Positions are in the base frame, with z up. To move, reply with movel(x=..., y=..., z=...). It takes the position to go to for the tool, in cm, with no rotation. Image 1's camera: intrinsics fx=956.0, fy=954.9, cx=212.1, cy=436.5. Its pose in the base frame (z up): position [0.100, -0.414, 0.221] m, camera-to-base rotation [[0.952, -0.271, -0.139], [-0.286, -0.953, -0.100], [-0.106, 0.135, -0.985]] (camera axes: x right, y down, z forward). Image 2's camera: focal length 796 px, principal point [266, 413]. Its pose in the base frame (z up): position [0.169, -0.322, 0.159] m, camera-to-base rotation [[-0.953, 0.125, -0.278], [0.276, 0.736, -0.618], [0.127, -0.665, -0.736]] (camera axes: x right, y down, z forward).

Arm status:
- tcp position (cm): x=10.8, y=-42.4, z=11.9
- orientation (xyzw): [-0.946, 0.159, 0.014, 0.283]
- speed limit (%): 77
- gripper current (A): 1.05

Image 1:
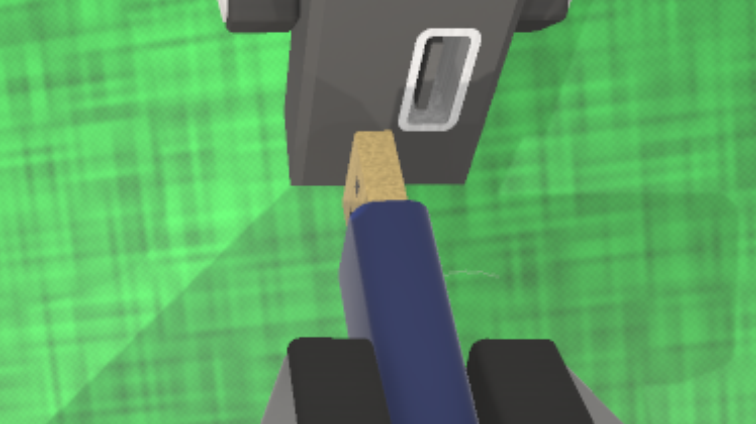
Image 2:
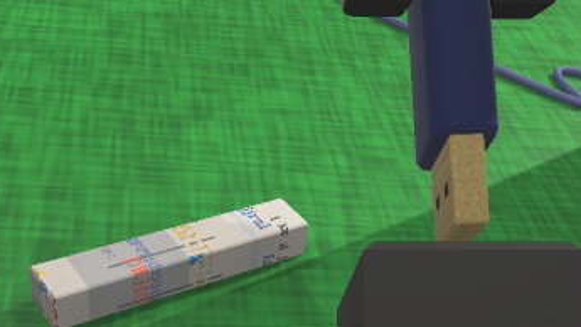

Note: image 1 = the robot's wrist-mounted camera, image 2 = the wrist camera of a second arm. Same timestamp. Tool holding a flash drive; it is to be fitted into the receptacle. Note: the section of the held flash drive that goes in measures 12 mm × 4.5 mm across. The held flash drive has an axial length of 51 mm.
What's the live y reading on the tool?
-42.4 cm
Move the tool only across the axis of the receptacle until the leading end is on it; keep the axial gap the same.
movel(x=11.8, y=-42.2, z=12.4)
